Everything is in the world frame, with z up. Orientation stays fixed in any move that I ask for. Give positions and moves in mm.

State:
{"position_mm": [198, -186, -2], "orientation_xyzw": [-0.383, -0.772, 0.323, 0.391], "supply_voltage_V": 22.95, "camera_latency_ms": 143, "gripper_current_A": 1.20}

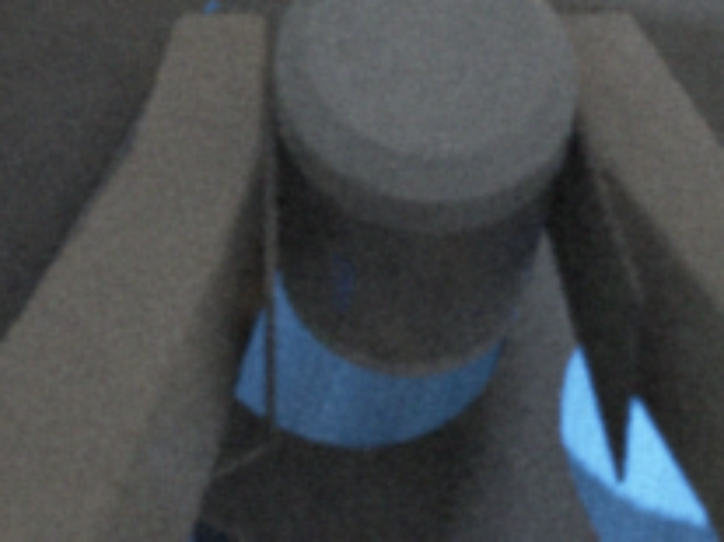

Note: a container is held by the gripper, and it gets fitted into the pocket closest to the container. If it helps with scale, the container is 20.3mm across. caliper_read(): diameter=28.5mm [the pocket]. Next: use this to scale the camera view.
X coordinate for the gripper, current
198
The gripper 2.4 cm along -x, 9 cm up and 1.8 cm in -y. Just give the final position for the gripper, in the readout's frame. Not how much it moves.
[174, -204, 88]
